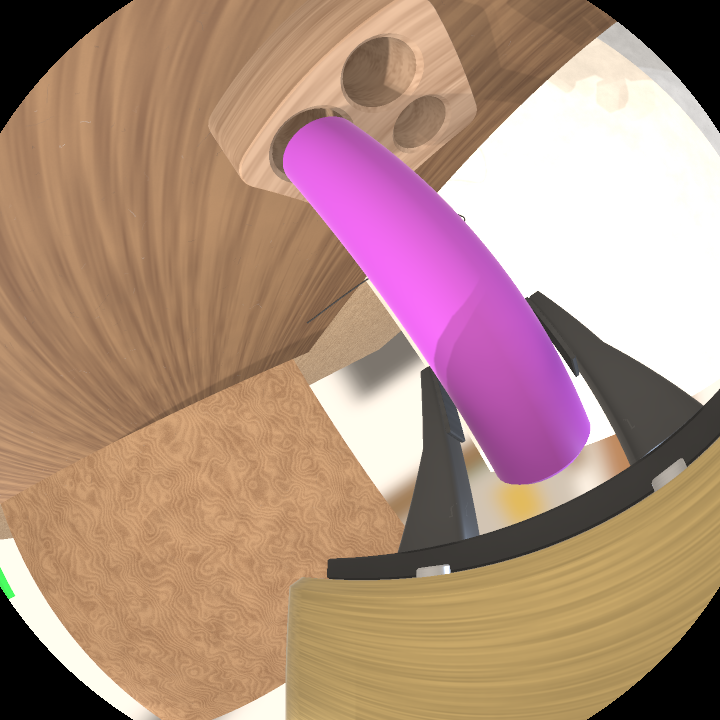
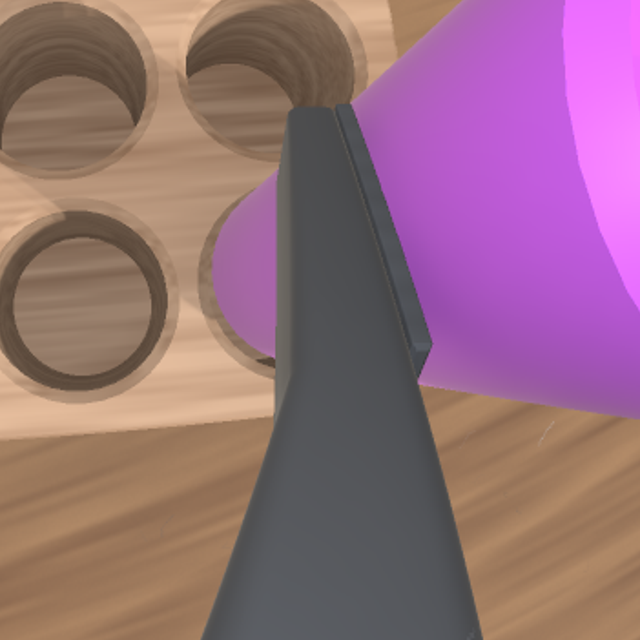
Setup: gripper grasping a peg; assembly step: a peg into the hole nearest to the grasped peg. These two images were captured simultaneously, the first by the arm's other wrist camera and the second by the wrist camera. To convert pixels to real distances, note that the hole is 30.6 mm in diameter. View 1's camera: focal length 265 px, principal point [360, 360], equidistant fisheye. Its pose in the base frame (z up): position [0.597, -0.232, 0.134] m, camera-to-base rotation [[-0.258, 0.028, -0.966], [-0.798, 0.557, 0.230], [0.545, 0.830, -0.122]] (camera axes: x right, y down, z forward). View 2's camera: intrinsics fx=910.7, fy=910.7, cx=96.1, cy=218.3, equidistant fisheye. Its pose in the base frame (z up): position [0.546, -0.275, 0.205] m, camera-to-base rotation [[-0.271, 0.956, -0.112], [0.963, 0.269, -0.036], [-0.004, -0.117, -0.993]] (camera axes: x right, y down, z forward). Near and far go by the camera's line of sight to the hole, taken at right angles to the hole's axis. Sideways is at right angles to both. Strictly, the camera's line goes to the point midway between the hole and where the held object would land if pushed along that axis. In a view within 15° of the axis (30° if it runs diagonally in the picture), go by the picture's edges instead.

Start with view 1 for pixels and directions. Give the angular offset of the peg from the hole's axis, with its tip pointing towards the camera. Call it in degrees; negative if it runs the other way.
0
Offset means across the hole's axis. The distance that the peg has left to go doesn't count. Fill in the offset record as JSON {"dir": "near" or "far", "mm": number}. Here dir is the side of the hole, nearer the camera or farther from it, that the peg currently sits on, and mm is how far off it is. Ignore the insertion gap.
{"dir": "far", "mm": 1.5}
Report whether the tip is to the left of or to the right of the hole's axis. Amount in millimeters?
0.2 mm right
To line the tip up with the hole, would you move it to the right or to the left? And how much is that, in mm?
0.2 mm left
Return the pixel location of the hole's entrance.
[314, 146]
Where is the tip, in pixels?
[320, 150]
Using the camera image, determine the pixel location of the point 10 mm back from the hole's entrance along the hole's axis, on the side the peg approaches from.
[327, 158]
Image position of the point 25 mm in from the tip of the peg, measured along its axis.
[358, 186]
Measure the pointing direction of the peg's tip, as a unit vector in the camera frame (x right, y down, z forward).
[-0.54, -0.83, 0.12]
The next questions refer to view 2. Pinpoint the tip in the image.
[300, 270]
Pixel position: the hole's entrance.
[298, 280]
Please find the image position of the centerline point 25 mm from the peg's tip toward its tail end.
[338, 259]
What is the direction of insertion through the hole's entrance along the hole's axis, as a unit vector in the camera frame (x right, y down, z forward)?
[0.00, 0.12, 0.99]
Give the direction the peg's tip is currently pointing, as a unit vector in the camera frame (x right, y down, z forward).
[0.00, 0.12, 0.99]
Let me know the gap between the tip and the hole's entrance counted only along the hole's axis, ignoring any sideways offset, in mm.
2.4
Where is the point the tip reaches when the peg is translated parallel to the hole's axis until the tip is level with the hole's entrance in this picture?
[297, 271]
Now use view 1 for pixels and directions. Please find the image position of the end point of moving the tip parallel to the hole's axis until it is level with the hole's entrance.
[316, 147]
